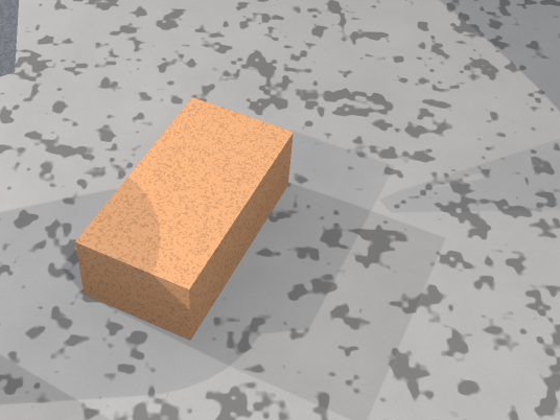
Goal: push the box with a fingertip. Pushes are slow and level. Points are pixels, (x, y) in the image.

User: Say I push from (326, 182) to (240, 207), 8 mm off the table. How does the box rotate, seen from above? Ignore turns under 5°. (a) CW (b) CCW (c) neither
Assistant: b
